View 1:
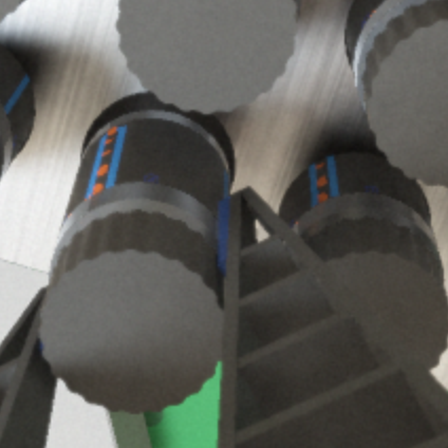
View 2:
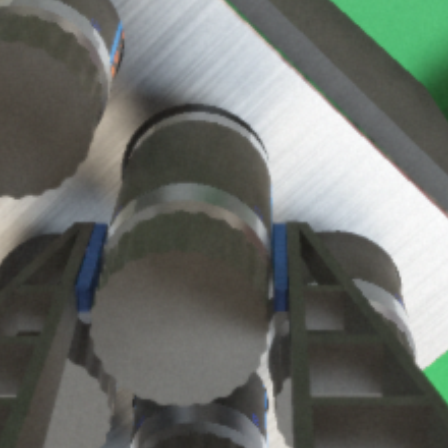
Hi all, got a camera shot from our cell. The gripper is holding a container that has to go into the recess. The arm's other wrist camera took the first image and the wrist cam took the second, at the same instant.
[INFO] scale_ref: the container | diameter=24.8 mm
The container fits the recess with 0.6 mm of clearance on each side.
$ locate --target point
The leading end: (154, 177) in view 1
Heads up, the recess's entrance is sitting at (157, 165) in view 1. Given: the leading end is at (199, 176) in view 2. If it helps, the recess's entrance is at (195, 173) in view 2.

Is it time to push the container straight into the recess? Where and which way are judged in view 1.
No. Swing the container's back end 2 deg left, pivoting on its leading end. Move the container 1 mm closer to the camera. Then slide it straight in.
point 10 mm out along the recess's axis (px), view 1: (152, 187)
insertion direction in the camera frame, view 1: [0.04, -0.37, 0.93]
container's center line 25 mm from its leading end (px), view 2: (191, 240)
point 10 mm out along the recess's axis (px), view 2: (194, 198)
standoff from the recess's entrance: 3 mm
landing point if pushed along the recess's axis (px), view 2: (199, 169)
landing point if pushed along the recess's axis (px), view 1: (156, 171)

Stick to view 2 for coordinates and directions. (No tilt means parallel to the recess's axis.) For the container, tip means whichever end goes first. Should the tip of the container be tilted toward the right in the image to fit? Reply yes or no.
no
